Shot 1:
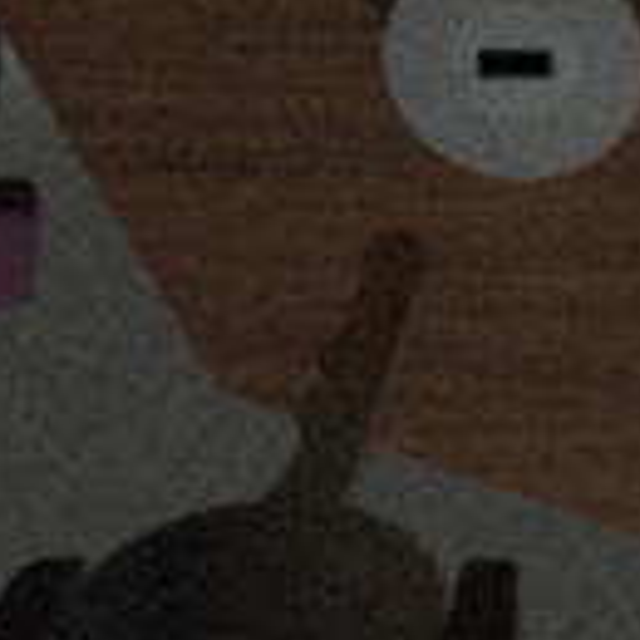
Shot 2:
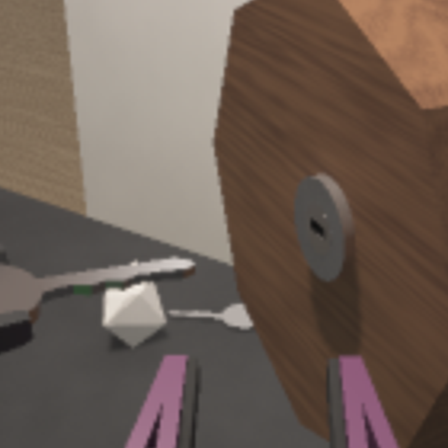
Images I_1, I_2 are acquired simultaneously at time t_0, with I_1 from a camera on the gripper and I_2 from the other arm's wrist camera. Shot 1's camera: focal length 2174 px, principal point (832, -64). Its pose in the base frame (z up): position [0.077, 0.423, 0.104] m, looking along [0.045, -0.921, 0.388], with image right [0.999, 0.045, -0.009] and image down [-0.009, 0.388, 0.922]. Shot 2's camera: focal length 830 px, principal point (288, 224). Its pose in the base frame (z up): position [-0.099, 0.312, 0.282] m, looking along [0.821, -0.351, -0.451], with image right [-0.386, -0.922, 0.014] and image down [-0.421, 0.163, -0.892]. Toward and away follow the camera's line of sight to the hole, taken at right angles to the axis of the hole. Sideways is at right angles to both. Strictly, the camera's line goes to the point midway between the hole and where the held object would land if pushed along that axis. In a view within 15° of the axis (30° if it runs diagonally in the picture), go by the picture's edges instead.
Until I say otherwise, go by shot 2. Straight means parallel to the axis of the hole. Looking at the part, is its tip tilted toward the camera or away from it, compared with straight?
away
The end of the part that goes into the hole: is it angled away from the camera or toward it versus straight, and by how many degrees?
Away from the camera, 4°
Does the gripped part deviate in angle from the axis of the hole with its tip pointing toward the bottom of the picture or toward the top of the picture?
Down
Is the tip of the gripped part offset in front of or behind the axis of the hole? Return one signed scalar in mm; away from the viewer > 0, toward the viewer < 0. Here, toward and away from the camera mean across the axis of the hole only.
-3.8
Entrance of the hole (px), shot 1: (515, 63)
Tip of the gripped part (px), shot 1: (399, 240)
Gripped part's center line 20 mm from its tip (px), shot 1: (339, 402)
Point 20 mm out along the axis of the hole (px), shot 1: (481, 167)
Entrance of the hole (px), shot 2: (317, 228)
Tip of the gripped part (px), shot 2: (192, 267)
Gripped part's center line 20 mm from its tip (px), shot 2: (100, 282)
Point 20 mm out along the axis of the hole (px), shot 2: (238, 245)
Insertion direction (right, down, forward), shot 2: [0.90, -0.19, 0.40]
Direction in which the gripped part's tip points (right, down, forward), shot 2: [0.88, -0.12, 0.45]
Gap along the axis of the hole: 32.5 mm
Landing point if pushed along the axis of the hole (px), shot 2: (327, 237)
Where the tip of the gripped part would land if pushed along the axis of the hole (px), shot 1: (466, 61)
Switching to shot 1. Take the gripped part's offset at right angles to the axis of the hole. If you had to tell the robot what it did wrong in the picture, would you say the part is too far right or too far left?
I'd say it's too far left.
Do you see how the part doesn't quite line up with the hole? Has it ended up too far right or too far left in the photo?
It's ended up too far left.
